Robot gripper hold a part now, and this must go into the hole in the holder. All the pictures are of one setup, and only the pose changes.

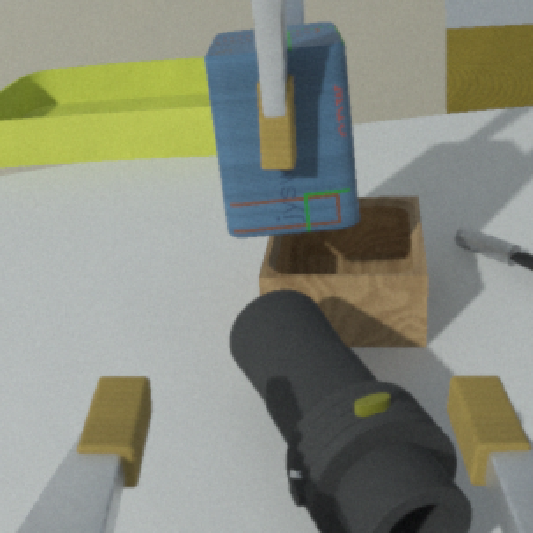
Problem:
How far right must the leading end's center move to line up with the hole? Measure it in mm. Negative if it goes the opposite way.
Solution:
+15.4
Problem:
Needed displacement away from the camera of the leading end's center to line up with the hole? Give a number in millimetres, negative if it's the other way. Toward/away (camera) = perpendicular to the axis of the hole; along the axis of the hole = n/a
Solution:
+5.0
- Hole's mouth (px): (346, 232)

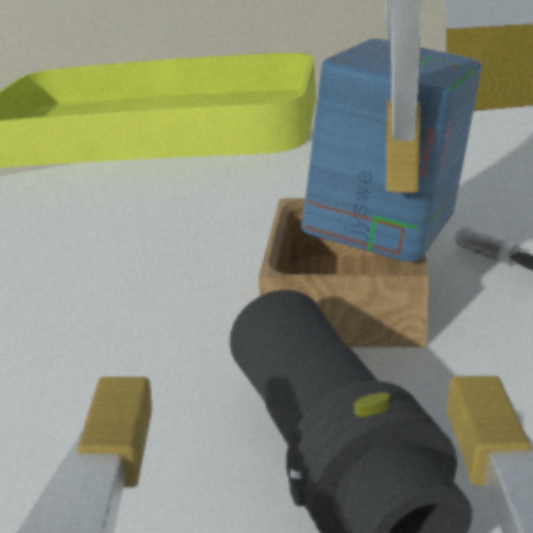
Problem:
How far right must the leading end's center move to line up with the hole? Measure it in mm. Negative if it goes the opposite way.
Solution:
-10.8
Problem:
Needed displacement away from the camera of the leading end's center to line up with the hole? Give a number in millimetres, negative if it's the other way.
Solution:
+0.1
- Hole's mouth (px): (346, 232)

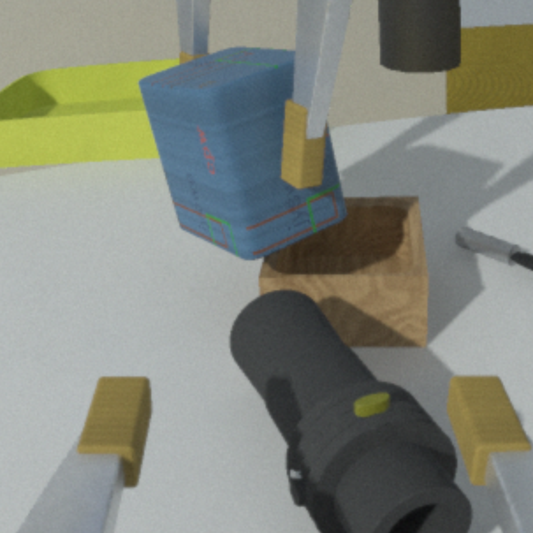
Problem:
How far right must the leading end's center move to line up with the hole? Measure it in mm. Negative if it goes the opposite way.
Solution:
+25.6
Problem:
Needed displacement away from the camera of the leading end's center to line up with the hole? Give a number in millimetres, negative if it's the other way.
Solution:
-2.0
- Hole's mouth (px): (346, 232)

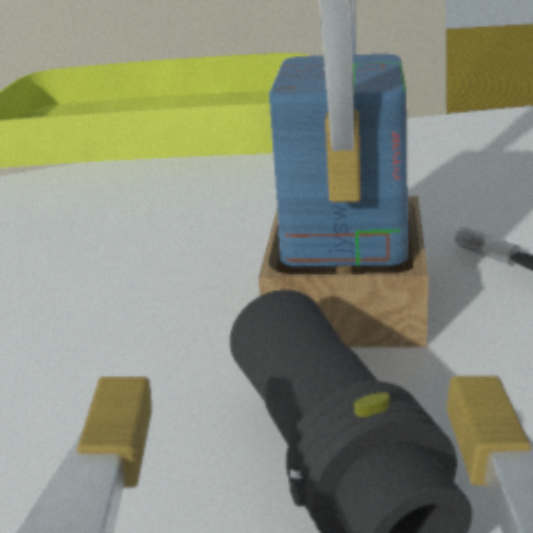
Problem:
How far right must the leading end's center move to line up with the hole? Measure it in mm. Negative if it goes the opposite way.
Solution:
0.0
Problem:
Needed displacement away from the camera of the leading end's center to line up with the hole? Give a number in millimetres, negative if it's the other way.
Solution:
0.0
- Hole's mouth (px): (346, 232)

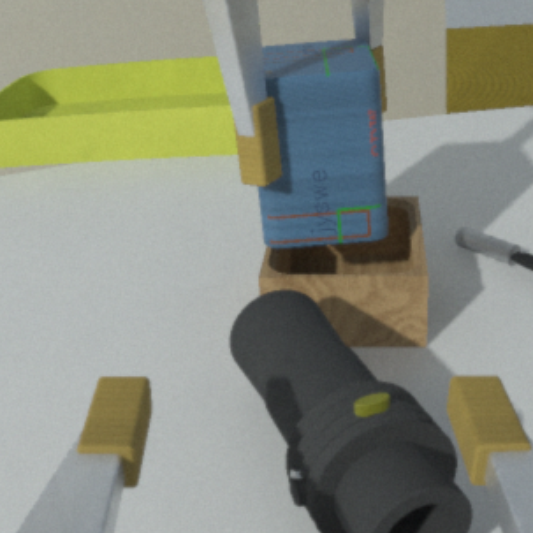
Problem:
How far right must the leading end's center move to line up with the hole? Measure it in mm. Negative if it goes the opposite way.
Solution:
+6.5
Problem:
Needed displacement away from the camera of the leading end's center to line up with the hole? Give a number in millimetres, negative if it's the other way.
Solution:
-6.8
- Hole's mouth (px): (346, 232)

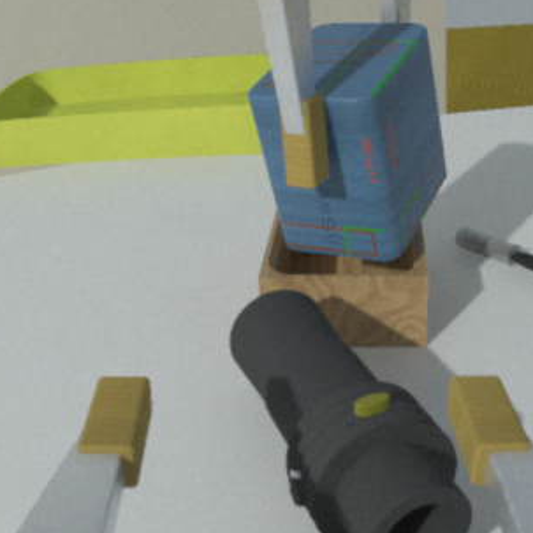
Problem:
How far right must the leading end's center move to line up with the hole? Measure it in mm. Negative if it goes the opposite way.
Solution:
-7.2
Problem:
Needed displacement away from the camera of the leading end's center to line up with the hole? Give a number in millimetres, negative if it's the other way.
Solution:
+1.9
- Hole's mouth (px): (346, 232)

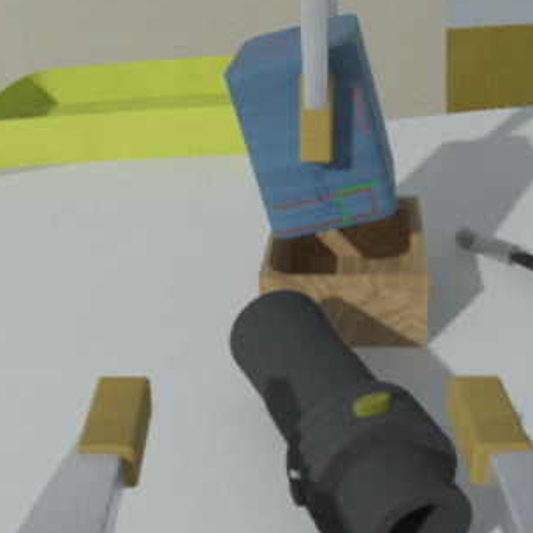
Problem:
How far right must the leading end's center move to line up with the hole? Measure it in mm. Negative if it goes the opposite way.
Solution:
+2.2
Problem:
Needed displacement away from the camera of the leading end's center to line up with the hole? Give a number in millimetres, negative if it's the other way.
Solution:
-2.6
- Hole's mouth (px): (346, 232)

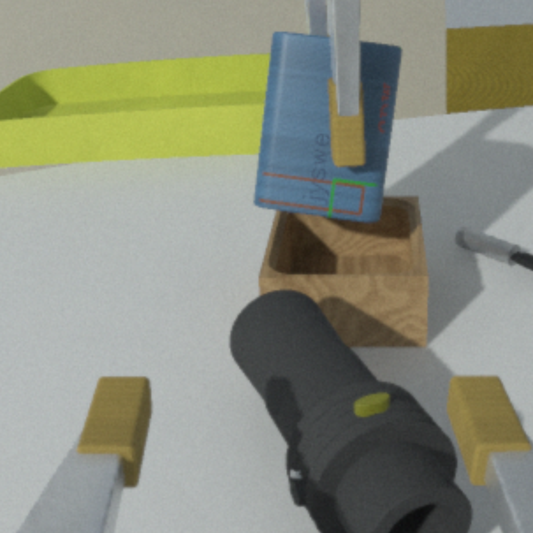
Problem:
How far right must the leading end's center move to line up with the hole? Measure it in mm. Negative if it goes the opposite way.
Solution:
+7.4
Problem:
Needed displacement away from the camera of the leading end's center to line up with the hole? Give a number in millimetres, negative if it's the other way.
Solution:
-4.3
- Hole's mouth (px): (346, 232)
